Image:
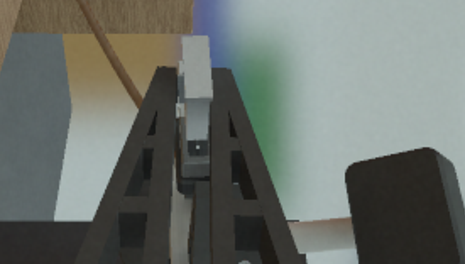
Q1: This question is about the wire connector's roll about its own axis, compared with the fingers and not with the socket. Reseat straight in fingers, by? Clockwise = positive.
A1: +4.8°
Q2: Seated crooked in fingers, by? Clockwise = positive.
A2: -4.8°
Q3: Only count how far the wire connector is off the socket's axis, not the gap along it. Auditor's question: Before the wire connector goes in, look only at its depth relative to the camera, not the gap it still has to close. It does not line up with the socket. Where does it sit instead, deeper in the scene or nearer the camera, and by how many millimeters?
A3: Deeper in the scene, 2 mm
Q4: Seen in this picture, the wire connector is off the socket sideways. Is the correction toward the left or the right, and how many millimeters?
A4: Toward the right, 1 mm
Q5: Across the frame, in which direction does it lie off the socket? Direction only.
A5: left
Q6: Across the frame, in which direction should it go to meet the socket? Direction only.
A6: right
